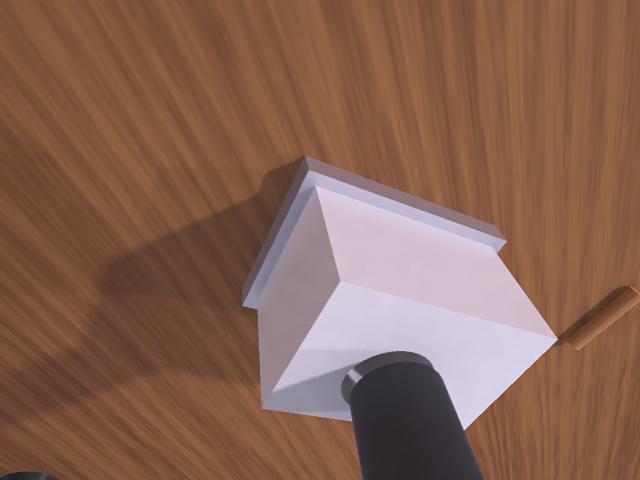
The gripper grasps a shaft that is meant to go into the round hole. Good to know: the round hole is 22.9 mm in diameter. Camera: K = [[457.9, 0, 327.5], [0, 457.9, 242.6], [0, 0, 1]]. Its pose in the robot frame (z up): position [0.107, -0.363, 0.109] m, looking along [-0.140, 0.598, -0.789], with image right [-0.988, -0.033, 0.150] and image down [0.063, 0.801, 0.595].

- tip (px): (395,391)
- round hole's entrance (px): (387,382)
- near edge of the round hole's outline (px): (378,354)
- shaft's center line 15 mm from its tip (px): (412,448)
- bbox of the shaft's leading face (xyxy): [355, 361, 435, 417]
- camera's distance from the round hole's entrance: 11.5 cm
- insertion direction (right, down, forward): [-0.15, -0.60, 0.79]
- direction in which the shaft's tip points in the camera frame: [-0.11, -0.52, 0.85]
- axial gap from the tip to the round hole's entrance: 2.8 mm
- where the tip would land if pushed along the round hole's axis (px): (392,381)
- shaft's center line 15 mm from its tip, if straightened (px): (414,452)

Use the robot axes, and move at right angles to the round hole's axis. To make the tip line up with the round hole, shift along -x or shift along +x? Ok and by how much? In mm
+x, 1.1 mm

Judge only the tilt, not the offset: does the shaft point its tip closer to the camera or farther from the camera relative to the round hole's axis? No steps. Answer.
farther

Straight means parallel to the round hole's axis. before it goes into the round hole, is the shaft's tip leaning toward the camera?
no

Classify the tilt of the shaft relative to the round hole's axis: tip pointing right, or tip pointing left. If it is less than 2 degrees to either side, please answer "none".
none

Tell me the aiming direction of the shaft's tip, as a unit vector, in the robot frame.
[-0.04, 0.09, -0.99]

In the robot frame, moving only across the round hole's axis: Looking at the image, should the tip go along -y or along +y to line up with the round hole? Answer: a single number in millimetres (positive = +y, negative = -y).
0.5
